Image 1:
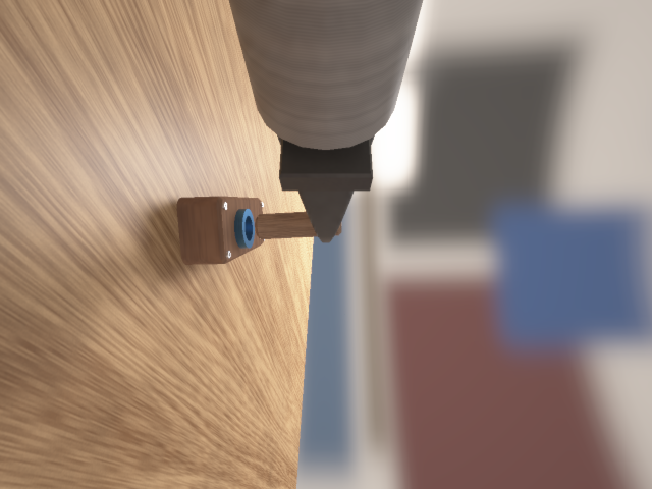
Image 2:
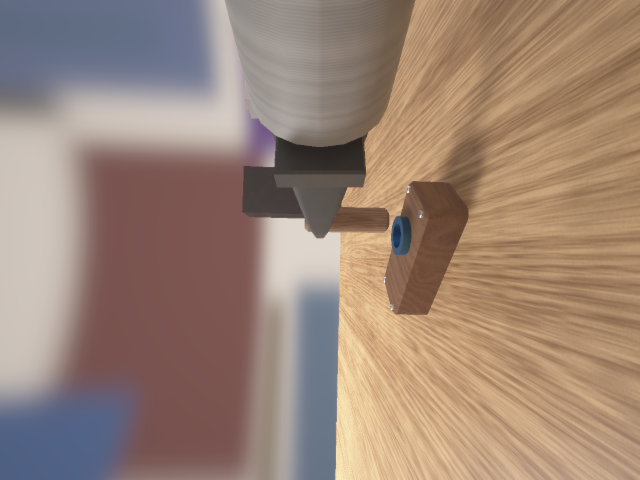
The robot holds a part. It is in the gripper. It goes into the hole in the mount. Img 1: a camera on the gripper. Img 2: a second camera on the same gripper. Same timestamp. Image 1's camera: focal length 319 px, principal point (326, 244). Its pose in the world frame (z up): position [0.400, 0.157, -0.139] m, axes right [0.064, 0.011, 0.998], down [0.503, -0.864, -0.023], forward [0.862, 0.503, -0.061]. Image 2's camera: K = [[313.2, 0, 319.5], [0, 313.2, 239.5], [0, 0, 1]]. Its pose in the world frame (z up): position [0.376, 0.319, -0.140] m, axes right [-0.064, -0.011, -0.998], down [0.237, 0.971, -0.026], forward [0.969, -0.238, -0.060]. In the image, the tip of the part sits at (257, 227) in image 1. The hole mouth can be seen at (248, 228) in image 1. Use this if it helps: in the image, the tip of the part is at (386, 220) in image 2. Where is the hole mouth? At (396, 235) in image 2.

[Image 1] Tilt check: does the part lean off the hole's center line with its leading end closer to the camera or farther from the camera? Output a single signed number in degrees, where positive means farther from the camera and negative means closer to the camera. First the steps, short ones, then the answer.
If it were straight, the part would be seen about 74° from end-on
It's seen about 74° from end-on
Its tail end leans 74 - 74 = 0°
Answer: 0
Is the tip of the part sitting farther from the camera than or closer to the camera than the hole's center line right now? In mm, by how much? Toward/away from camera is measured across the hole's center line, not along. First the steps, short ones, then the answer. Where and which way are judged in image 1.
Image 1: leading end at (257, 227), hole at (248, 228)
Image 2: leading end at (386, 220), hole at (396, 235)
Let g be the gap along the axis, d the offset away from image 1's camera, and s the offset downward in image 1
s ≈ -0.8 mm
In image 1 it looks 5.1 mm out along the axis: 0.96 g + 0.29 d = 5.1
In image 2 it looks -9.1 mm across the axis (down is positive): 0.75 d - 0.66 s = -9.1
Solving: g = 9.2 mm, d = -12.8 mm
Answer: closer, 12.8 mm
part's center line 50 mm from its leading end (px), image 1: (340, 222)
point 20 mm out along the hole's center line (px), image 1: (279, 227)
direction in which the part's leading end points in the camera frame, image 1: [-1.00, 0.05, 0.07]
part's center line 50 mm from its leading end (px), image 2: (305, 219)
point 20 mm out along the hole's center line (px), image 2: (366, 234)
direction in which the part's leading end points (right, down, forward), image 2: [1.00, 0.01, 0.08]
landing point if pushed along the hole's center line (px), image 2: (401, 220)
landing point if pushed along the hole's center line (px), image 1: (242, 227)
